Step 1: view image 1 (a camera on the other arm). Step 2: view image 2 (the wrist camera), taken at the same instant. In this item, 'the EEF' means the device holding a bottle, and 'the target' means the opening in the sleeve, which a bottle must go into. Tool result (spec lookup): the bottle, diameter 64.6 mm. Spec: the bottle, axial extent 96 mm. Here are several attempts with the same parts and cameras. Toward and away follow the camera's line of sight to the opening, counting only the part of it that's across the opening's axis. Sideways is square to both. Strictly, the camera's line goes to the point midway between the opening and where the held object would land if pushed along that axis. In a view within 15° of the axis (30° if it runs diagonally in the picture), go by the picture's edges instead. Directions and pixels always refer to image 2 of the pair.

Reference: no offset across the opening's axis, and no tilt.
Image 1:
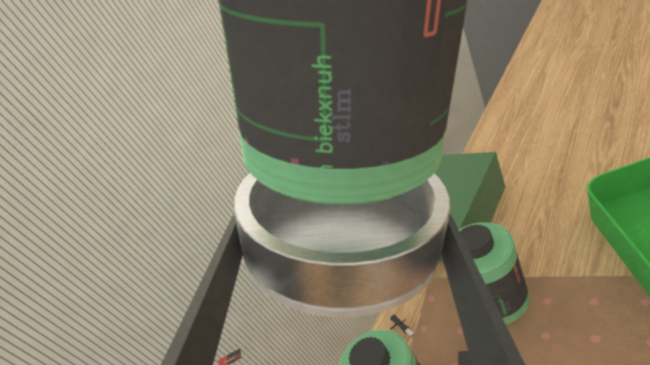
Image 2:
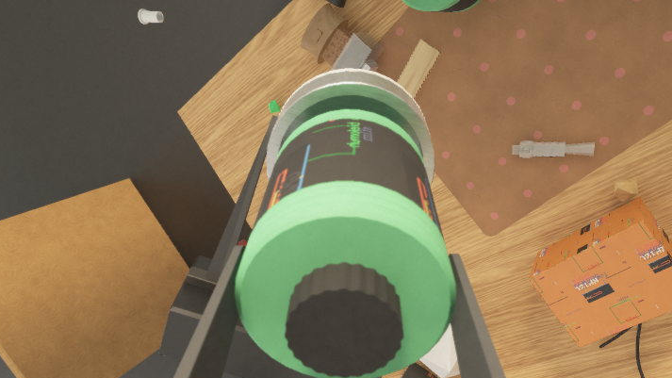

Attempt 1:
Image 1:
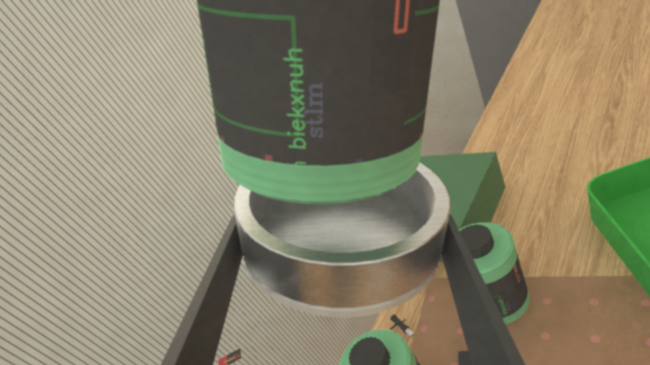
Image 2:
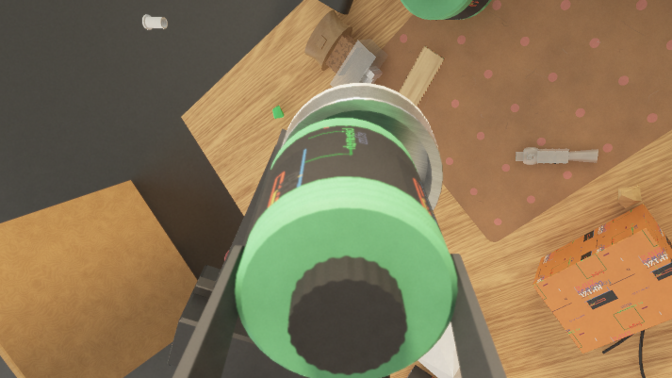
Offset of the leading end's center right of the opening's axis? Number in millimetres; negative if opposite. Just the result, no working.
-7
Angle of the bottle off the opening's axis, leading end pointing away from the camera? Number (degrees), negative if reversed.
4
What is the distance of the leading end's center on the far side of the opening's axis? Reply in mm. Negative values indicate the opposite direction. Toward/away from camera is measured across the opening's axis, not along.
-2
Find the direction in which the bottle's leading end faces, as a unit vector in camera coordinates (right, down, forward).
[-0.02, -0.52, 0.85]
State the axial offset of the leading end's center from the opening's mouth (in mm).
14 mm

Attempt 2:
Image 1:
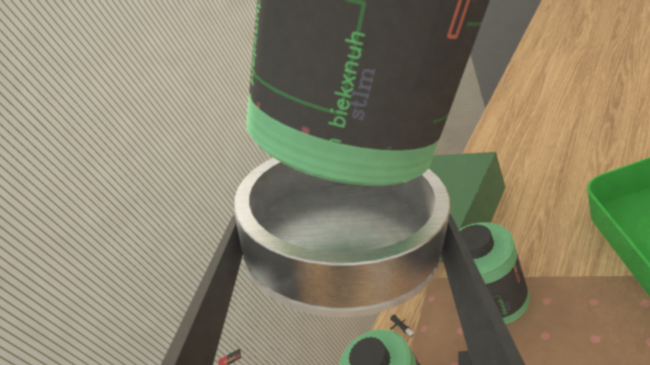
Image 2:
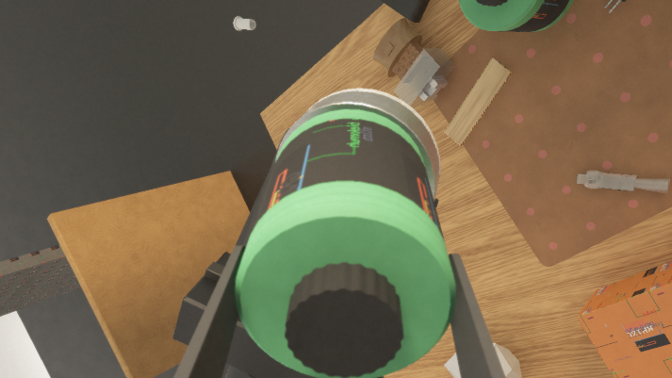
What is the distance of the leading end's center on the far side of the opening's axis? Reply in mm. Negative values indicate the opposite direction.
-8
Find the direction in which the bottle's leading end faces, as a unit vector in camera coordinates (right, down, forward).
[0.02, -0.58, 0.82]
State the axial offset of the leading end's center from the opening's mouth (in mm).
15 mm

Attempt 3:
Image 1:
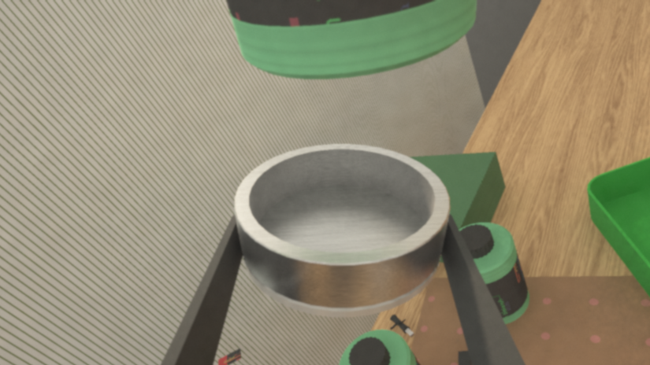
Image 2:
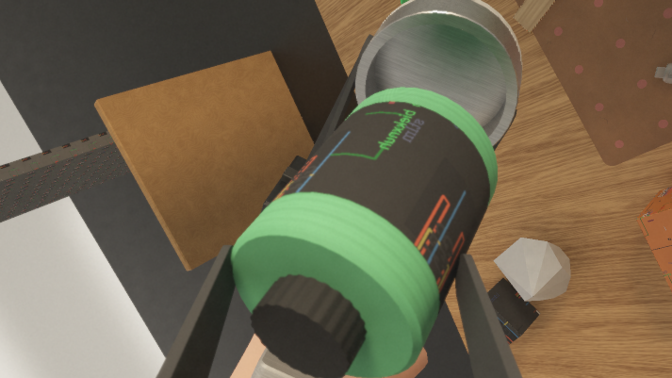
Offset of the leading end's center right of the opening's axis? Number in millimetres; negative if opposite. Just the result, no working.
4
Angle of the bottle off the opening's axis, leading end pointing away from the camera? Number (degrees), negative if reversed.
-2
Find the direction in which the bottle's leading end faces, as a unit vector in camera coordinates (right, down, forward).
[0.44, -0.67, 0.60]
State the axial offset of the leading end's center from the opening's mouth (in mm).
52 mm

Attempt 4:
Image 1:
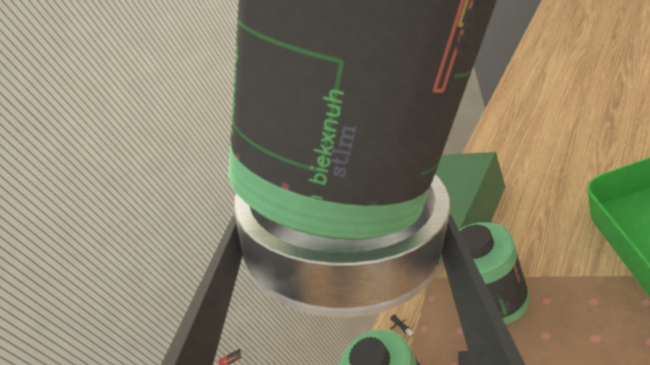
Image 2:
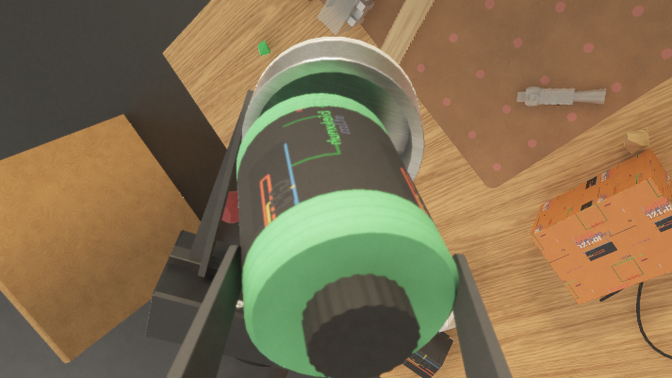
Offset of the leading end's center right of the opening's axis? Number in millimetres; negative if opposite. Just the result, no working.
-6
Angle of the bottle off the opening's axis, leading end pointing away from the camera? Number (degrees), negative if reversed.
2
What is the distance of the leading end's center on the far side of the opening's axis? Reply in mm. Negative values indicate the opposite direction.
5
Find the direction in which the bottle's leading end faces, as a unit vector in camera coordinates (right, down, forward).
[-0.18, -0.67, 0.72]
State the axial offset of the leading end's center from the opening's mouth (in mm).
6 mm

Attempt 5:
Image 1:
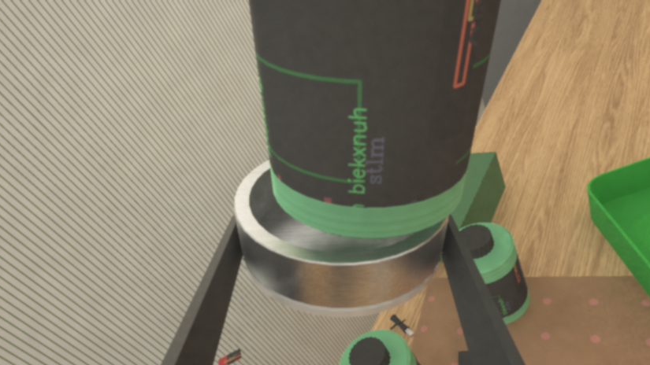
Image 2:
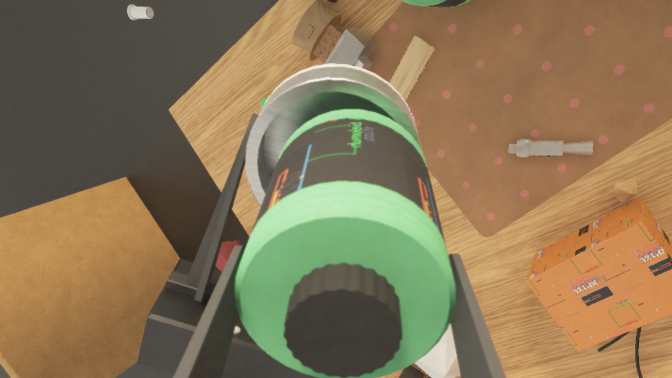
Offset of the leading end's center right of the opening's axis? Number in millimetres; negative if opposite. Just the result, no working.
8
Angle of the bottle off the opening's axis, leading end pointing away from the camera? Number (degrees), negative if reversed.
0
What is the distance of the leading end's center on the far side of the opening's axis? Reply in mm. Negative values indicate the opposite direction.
4
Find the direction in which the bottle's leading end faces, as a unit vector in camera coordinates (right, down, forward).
[0.03, -0.58, 0.82]
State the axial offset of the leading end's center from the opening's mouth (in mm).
4 mm
